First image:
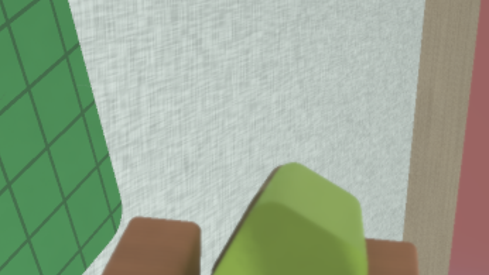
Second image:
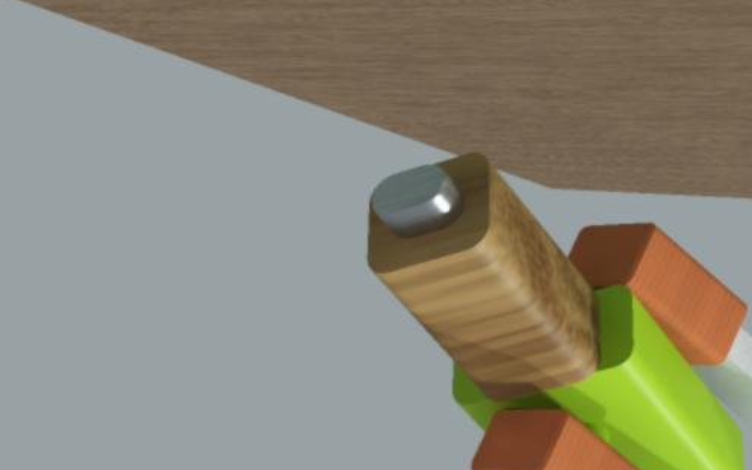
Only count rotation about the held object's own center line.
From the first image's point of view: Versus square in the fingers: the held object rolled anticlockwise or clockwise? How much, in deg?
26° clockwise
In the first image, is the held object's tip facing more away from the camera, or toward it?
away
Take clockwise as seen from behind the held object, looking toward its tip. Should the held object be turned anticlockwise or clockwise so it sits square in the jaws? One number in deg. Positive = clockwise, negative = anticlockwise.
-26
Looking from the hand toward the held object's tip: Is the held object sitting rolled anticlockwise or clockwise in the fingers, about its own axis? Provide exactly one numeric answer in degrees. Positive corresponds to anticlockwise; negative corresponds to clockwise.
-26
